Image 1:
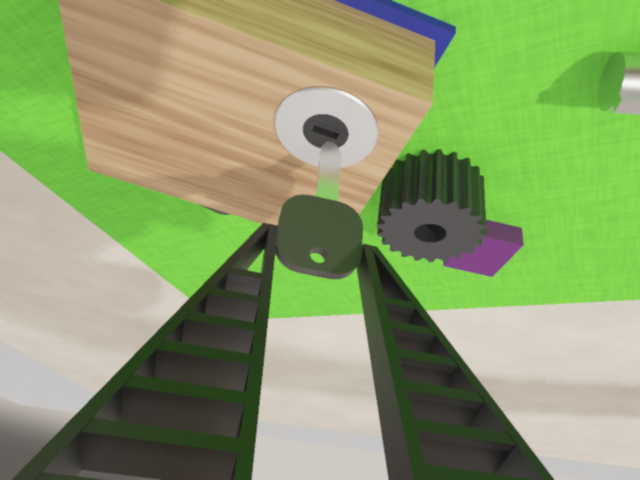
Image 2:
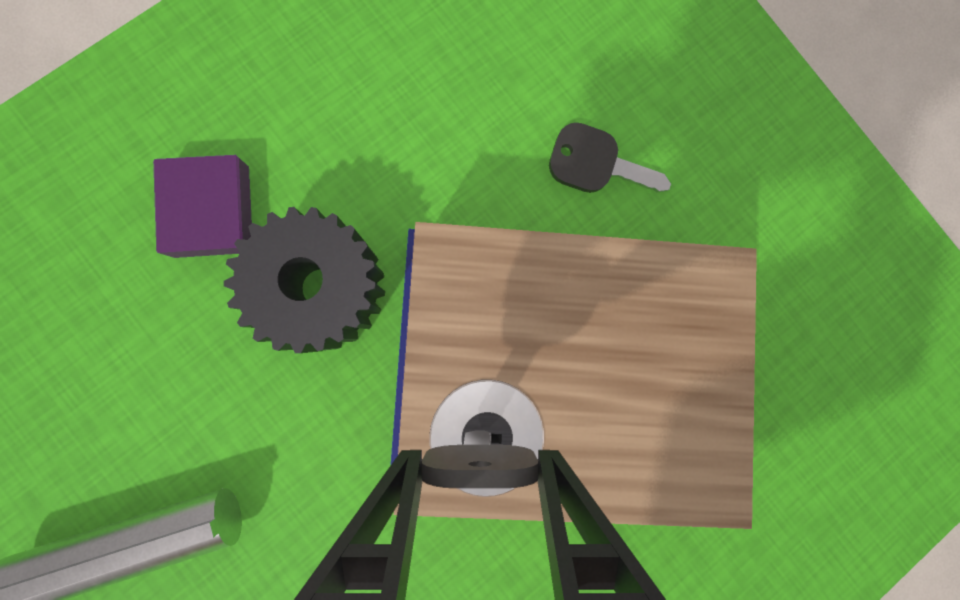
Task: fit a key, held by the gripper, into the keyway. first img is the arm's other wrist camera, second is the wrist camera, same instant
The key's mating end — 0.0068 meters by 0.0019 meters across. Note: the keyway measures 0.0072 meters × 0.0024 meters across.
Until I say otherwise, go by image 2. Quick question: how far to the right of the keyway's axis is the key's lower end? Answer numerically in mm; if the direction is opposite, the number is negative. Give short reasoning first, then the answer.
Tip at (480, 434), keyway at (487, 438)
Gap along the axis ≈ 2.5 mm
Pushed straight in, it lands at (479, 432)
Its miss has a component of 8.1 px to the left
Scale that way ≈ 4.04 px/mm
Offset = 8.1 / 4.04 = 2.0 mm
Answer: -2.0

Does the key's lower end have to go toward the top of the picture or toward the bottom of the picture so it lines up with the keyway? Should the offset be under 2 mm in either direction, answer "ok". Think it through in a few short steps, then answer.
Tip at (480, 434), keyway at (487, 438)
Gap along the axis ≈ 2.5 mm
Pushed straight in, it lands at (479, 432)
Its miss has a component of 5.7 px toward the top of the picture
Scale that way ≈ 4.12 px/mm
Offset = 5.7 / 4.12 = 1.4 mm
Answer: ok

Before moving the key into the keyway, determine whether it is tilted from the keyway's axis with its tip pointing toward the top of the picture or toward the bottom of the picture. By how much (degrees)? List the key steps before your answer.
Tip at (480, 434)
30 mm back along its center line: (480, 464)
If it were straight, that would be at (491, 466)
The difference has a component of 1.9 px toward the top of the picture
At about 5.63 px/mm, that's 1.9 / 5.63 = 0.3 mm
Its tail end leans asin(0.3 / 30) = 1° that way, so its tip points toward the bottom of the picture
Answer: down, 1°

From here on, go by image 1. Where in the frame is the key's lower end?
(329, 144)

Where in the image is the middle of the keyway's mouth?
(325, 132)

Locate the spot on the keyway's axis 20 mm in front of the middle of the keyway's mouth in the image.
(313, 187)

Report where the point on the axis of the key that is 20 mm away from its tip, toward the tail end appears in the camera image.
(323, 202)

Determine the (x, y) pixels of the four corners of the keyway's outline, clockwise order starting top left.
(314, 124), (339, 133), (336, 139), (311, 131)

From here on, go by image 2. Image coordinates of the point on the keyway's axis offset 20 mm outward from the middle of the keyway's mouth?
(495, 457)

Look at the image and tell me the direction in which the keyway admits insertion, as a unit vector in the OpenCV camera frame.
[-0.07, 0.08, 0.99]

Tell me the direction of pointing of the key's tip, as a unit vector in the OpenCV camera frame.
[0.00, 0.09, 1.00]

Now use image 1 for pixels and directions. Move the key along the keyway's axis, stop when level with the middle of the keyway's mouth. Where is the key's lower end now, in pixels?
(331, 138)

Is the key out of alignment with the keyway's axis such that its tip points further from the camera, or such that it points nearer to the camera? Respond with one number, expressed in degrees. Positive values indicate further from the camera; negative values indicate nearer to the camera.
-1

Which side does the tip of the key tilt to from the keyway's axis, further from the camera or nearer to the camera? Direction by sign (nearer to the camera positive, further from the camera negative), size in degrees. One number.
1

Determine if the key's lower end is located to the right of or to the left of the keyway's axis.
right

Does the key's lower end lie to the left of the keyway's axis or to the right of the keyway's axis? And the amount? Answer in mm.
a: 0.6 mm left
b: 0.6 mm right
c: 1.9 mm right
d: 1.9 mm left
c
